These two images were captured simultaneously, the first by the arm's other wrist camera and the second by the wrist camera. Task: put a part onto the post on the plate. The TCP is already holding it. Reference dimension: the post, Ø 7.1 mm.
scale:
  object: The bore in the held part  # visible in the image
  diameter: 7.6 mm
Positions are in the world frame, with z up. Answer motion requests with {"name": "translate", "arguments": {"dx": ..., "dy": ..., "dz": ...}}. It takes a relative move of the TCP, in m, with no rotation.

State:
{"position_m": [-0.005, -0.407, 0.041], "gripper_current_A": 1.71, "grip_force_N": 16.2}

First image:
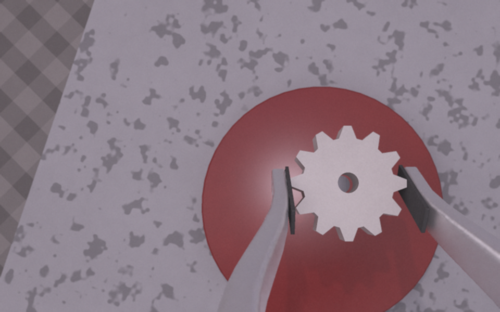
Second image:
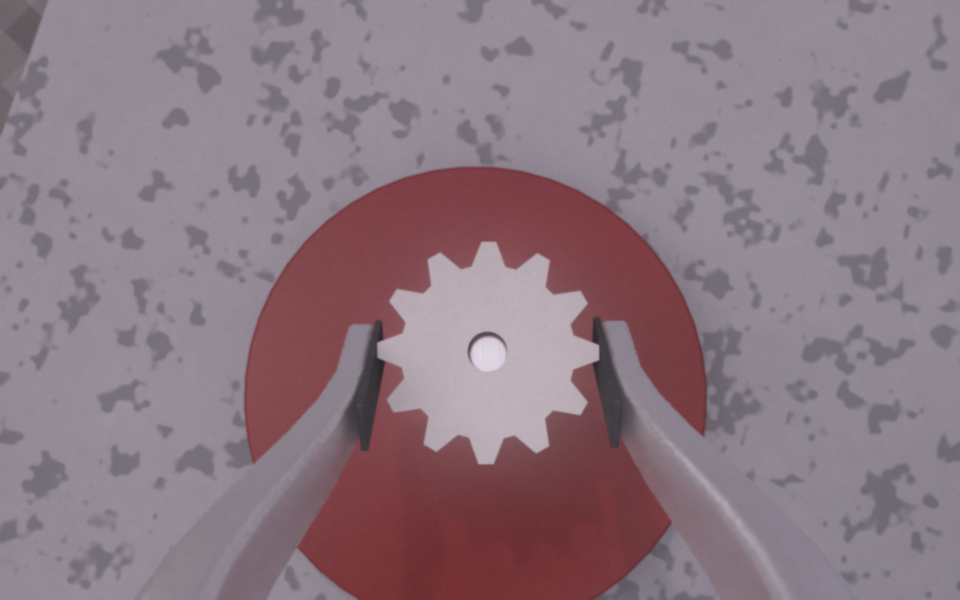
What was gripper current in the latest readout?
1.71 A
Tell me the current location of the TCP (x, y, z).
[-0.005, -0.407, 0.041]
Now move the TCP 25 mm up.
{"name": "translate", "arguments": {"dx": 0.000, "dy": 0.000, "dz": 0.025}}
